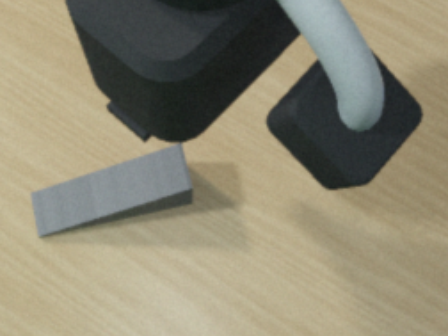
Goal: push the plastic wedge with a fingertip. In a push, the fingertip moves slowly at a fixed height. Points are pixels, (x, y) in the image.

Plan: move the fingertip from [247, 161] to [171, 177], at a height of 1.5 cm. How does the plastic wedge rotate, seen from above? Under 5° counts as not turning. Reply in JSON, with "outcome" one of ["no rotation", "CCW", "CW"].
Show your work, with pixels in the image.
In the image, it goes mostly left.
The center of mass is at [131, 189].
The push's line passes through the center of mass.
Pushing left, through the center of mass, slides it with almost no turn.
Answer: {"outcome": "no rotation"}
